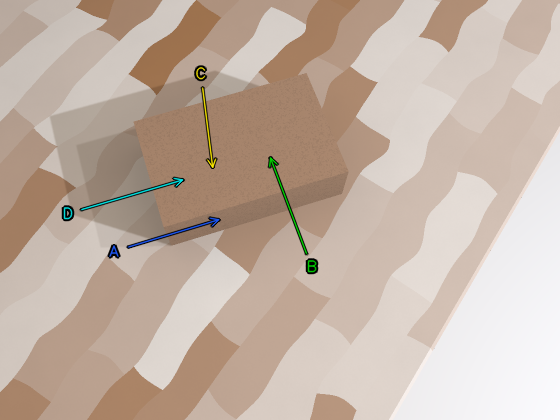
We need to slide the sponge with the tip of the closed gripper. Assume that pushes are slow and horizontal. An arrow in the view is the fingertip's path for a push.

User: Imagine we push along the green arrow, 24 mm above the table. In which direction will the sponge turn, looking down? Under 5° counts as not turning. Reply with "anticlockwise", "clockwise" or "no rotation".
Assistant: anticlockwise
